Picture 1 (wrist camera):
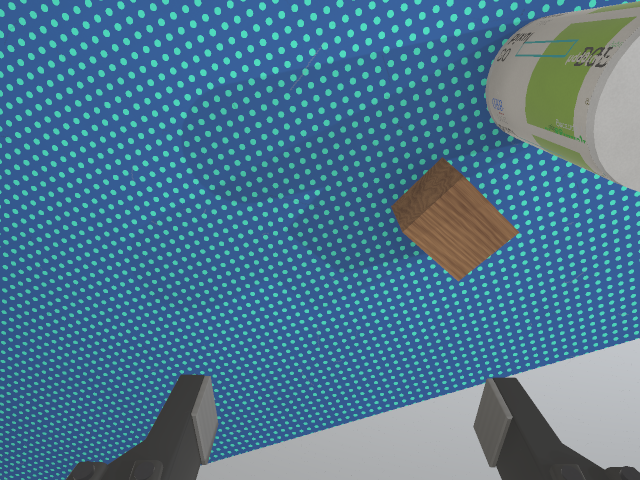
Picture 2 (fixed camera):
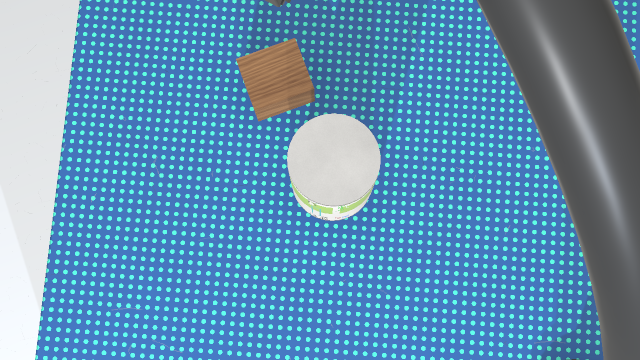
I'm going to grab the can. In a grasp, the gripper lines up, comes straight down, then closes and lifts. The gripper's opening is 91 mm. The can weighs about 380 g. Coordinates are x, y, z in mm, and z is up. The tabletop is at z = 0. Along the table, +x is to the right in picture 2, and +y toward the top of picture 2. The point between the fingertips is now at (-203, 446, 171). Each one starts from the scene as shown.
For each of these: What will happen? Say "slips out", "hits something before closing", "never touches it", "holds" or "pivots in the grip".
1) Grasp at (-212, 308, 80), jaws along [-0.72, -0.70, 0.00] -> slips out
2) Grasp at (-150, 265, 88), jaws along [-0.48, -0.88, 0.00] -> slips out
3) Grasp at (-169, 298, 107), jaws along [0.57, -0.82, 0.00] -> holds
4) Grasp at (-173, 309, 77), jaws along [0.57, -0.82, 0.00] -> hits something before closing
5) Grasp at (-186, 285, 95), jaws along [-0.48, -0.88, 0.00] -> holds
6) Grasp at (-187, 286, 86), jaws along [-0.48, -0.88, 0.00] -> holds
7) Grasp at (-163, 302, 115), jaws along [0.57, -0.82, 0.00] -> never touches it
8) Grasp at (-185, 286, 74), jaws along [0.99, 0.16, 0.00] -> holds
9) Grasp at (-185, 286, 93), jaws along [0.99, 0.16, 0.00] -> holds
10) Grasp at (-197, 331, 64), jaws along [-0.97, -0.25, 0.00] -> slips out
